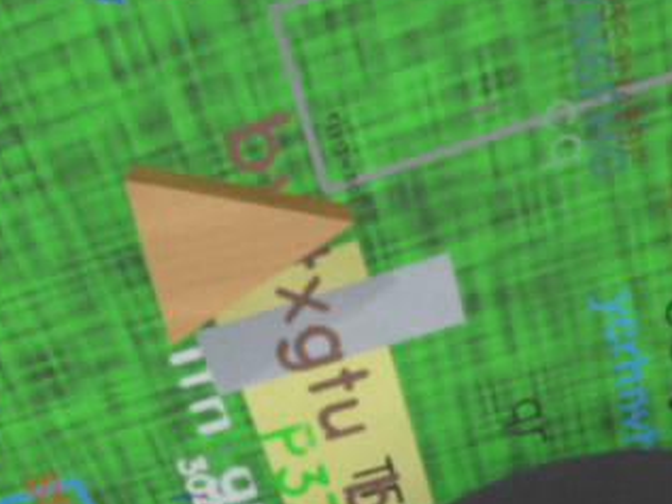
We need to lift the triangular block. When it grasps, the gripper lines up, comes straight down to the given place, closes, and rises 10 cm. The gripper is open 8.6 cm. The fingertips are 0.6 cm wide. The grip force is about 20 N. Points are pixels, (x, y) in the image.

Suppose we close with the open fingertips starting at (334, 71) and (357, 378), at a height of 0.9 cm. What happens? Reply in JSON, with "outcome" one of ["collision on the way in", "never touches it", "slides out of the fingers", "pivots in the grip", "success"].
{"outcome": "success"}
